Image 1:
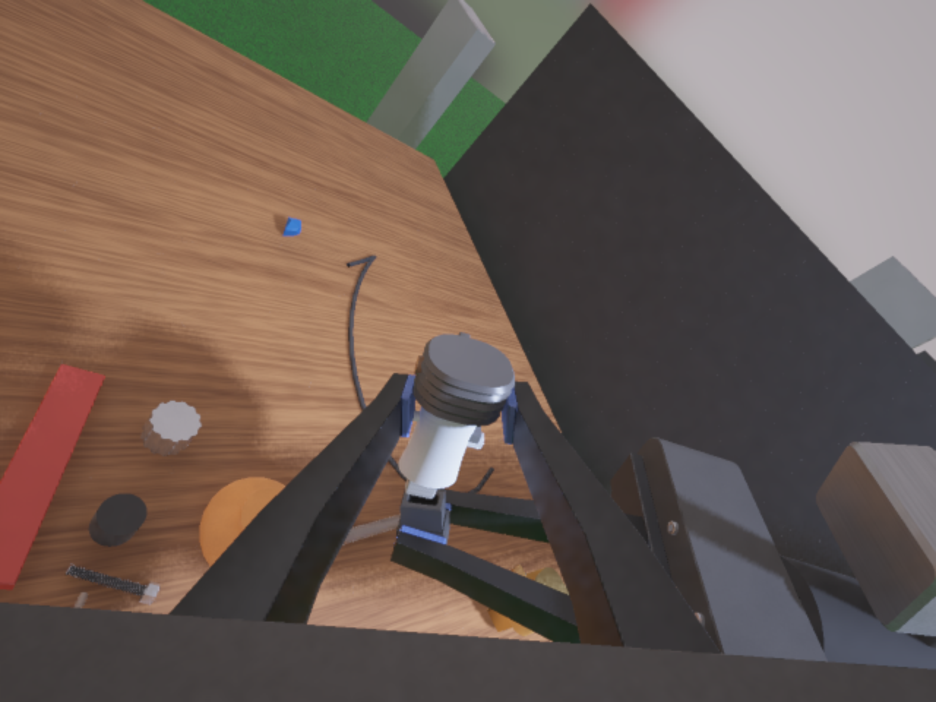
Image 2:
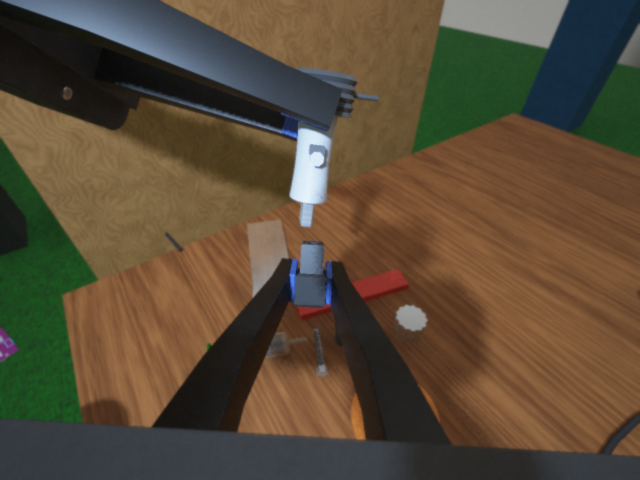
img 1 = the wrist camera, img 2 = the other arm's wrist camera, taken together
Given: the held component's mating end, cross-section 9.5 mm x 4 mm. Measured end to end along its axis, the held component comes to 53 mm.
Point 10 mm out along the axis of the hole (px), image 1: x=422, y=477
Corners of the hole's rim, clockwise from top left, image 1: x=410, y=490, x=438, y=494, x=436, y=504, x=407, y=501
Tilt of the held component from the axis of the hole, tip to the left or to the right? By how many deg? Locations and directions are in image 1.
16 degrees left
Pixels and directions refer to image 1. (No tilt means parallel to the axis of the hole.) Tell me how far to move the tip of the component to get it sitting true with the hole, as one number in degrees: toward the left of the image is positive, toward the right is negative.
-16°
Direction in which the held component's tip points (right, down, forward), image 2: [-0.12, 0.94, 0.33]
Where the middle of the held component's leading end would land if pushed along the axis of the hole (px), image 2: x=304, y=241
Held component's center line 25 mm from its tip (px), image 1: x=441, y=435
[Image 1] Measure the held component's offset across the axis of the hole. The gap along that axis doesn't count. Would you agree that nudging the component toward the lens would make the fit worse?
Yes
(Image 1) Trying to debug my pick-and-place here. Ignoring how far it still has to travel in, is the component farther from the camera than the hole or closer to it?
Closer
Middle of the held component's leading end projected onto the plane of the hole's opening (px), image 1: x=419, y=506
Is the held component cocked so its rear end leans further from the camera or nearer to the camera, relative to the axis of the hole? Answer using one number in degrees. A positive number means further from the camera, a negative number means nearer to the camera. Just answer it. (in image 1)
0
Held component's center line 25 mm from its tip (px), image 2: x=312, y=159
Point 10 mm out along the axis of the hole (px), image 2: x=314, y=217
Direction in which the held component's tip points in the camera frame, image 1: [-0.30, 0.81, 0.51]
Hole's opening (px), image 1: x=423, y=497
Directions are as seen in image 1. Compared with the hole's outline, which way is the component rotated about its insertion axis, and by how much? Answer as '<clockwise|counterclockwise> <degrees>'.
counterclockwise 8
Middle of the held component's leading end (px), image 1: x=419, y=491
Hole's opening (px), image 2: x=313, y=242
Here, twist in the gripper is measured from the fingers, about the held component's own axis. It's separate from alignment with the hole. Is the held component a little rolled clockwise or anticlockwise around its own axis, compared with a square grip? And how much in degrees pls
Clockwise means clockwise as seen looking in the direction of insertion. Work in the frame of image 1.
3 degrees anticlockwise
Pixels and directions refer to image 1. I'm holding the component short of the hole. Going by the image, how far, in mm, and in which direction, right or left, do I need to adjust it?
1.3 mm, right
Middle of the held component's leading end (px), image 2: x=305, y=222
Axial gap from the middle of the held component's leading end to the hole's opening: 7.5 mm
